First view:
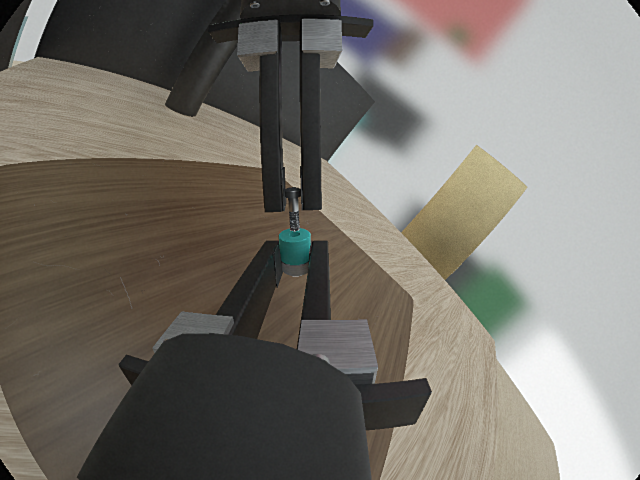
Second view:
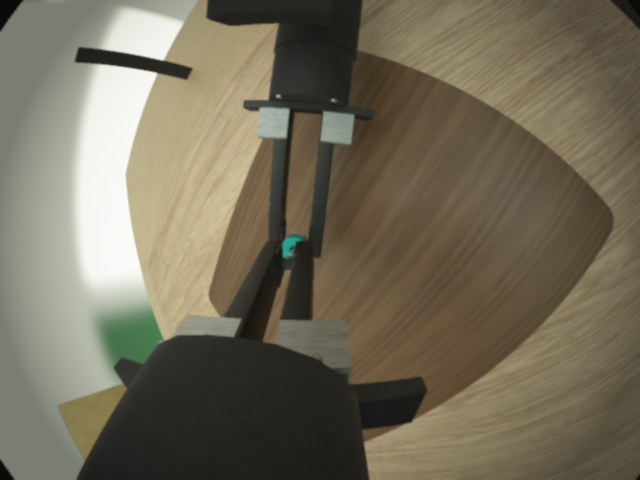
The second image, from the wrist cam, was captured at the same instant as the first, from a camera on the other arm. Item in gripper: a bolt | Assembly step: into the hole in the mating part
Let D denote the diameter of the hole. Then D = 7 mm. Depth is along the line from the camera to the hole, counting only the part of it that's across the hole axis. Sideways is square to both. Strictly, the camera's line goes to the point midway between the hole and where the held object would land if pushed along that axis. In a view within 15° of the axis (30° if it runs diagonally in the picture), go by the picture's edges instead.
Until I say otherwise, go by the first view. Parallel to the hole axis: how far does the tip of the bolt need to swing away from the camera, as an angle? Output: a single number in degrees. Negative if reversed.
0.0

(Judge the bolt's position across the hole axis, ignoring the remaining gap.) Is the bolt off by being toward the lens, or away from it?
Away from the lens, 2 mm.

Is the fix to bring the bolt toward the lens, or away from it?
Toward the lens, 2 mm.
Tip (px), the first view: (294, 229)
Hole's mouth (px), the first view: (294, 234)
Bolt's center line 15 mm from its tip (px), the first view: (293, 206)
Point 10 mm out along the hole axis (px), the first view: (293, 218)
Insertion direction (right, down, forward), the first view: [0.00, 0.88, 0.48]
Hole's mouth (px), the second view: (293, 250)
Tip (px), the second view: (292, 253)
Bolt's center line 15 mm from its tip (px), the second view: (290, 259)
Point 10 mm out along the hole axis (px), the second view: (292, 254)
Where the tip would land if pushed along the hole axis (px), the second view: (292, 253)
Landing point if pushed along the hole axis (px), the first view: (295, 233)
